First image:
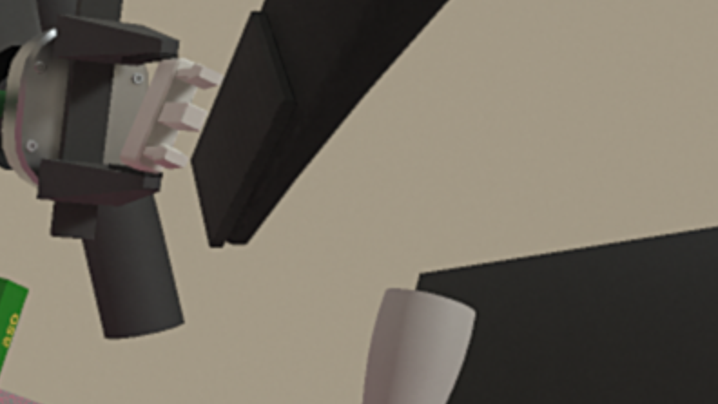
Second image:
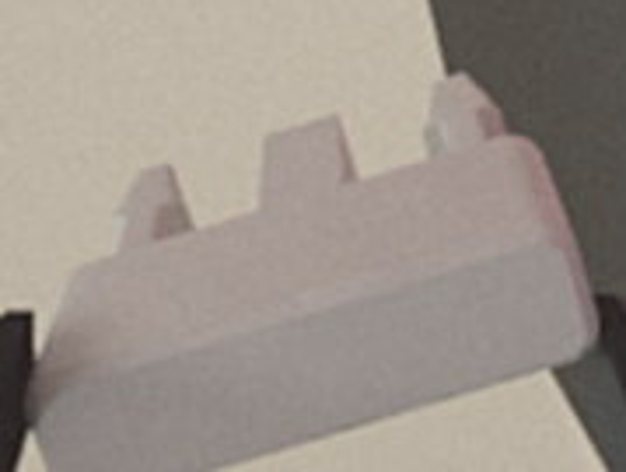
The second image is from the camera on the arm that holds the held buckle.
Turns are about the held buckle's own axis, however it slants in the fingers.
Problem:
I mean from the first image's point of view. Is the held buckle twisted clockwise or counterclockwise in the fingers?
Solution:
clockwise
